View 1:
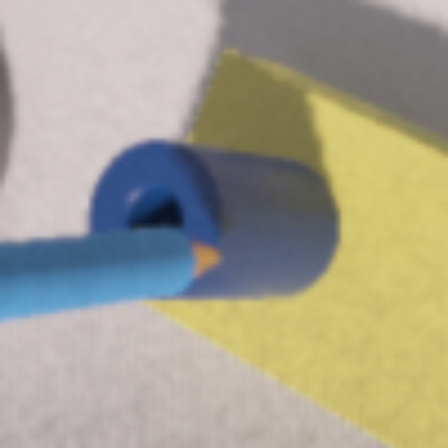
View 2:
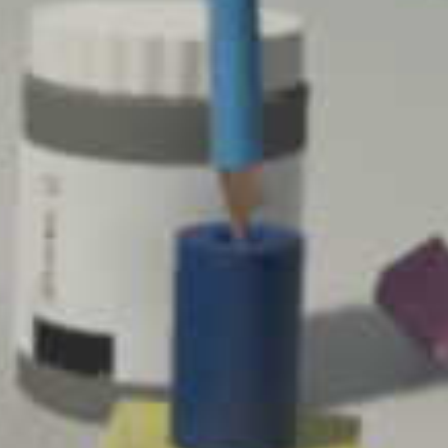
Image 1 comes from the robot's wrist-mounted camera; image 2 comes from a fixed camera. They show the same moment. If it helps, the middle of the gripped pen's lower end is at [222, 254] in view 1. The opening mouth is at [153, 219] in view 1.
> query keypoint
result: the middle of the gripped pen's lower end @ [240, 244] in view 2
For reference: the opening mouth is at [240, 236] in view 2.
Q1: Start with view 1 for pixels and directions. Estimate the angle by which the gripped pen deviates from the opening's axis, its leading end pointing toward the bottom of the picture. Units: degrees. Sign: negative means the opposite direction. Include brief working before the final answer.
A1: Leading end at [222, 254]
30 mm back along its center line: [101, 269]
If it were straight, that would be at [99, 250]
The difference has a component of 19.0 px toward the bottom of the picture
At about 8.14 px/mm, that's 19.0 / 8.14 = 2.3 mm
Its tail end leans asin(2.3 / 30) = 4° that way, so its leading end points toward the top of the picture
Answer: -4

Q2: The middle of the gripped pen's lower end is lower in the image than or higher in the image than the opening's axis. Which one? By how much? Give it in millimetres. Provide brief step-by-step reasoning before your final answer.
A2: Leading end at [222, 254], opening at [153, 219]
Gap along the axis ≈ 1.9 mm
Pushed straight in, it lands at [229, 255]
Its miss has a component of 30.9 px toward the bottom of the picture
Scale that way ≈ 7.0 px/mm
Offset = 30.9 / 7.0 = 4.4 mm
Answer: Lower, 4.4 mm

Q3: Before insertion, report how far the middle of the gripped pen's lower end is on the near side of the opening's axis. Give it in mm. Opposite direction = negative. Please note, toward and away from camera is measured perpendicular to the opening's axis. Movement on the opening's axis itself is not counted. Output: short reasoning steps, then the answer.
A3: View 1: leading end at [222, 254], opening at [153, 219]
View 2: leading end at [240, 244], opening at [240, 236]
Let g be the gap along the axis, d the offset away from view 1's camera, and s the offset downward in view 1
s ≈ 4.4 mm
In view 1 it looks -10.0 mm out along the axis: 0.54 g + 0.84 d - 0.02 s = -10.0
In view 2 it looks -1.2 mm out along the axis: 0.97 g + 0.21 d - 0.07 s = -1.2
Solving: g = 1.9 mm, d = -13.0 mm
Answer: 13.0
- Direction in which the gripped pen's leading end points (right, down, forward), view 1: [0.55, -0.12, 0.83]
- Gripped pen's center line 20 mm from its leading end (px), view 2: [237, 131]
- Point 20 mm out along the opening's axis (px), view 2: [245, 126]
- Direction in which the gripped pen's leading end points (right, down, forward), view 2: [0.05, 0.97, 0.22]
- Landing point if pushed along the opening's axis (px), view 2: [240, 254]

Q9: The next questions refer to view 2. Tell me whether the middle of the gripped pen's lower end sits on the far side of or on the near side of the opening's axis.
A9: Near side
